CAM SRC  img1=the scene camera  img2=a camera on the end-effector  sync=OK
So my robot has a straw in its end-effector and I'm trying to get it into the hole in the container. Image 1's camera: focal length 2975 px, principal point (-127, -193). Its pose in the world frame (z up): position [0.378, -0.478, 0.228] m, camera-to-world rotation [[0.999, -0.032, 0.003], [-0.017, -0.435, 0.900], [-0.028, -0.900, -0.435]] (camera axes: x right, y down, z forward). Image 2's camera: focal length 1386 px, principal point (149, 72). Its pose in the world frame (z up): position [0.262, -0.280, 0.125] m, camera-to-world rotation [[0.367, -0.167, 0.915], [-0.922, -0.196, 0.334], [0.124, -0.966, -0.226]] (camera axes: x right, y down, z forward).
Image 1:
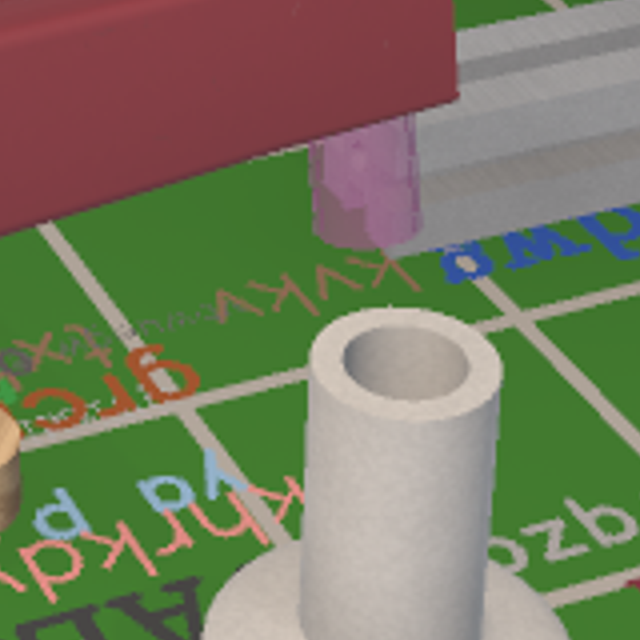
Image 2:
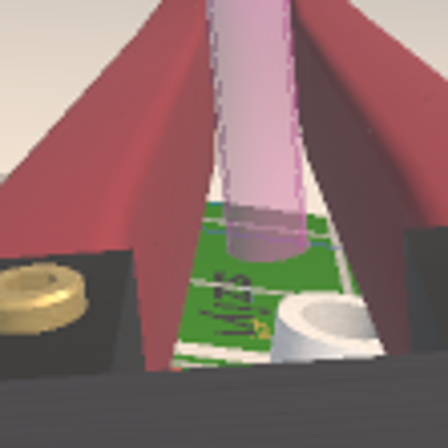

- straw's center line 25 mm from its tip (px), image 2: (251, 56)

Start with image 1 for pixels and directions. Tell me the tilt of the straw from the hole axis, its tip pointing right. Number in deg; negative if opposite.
6.8

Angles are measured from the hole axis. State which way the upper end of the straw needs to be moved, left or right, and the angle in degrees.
Right, 6.8 degrees
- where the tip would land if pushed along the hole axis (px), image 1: (364, 294)
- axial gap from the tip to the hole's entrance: 7.7 mm
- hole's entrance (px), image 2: (346, 320)
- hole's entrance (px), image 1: (405, 362)
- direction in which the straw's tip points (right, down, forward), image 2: [0.10, 0.97, 0.22]
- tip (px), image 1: (368, 228)
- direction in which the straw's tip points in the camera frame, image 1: [0.11, 0.96, 0.24]
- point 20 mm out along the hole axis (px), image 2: (372, 170)
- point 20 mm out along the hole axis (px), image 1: (416, 182)

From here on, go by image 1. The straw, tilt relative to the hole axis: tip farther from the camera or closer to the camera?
closer

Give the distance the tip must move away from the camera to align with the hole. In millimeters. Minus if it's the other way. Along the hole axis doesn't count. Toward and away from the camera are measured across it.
-10.5

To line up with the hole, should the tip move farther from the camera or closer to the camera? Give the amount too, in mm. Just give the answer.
closer, 10.5 mm
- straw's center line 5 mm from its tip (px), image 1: (364, 179)
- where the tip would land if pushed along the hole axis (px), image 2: (259, 303)
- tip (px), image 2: (267, 247)
